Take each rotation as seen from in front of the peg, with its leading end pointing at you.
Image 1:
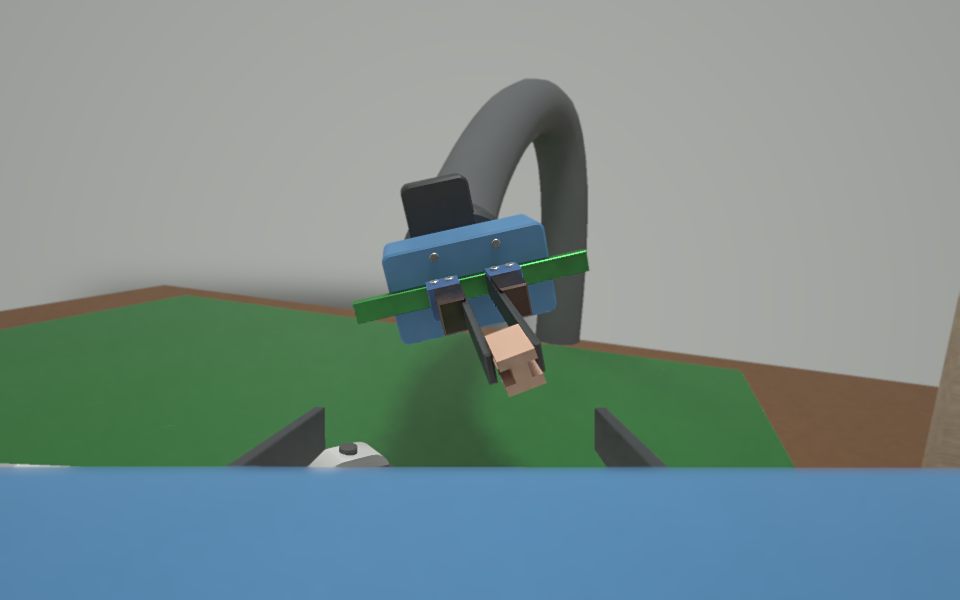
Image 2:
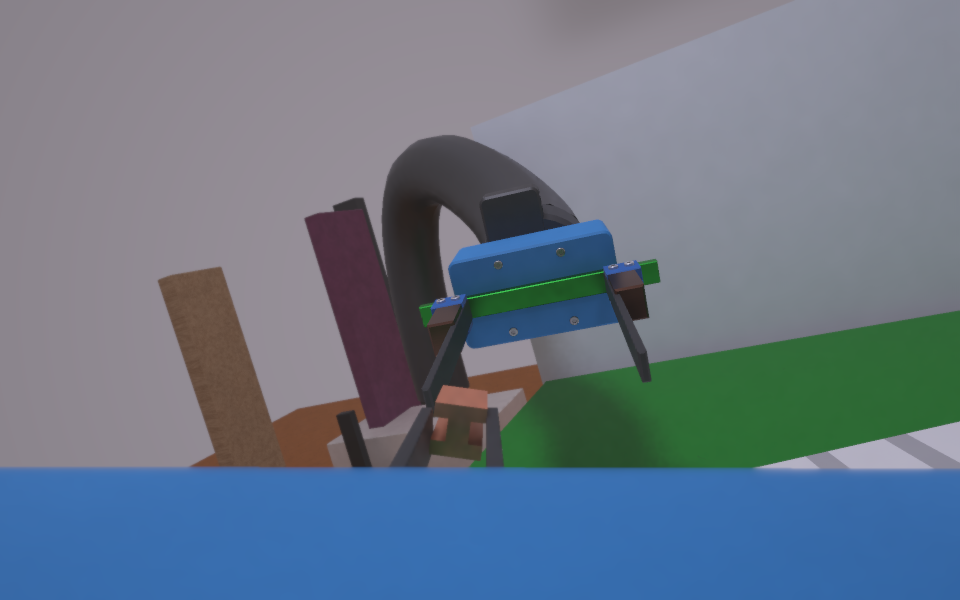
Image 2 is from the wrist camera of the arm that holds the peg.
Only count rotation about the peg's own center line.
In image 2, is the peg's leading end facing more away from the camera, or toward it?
away

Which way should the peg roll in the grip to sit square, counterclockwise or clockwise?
clockwise

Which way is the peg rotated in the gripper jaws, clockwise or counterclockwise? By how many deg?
counterclockwise, 8°
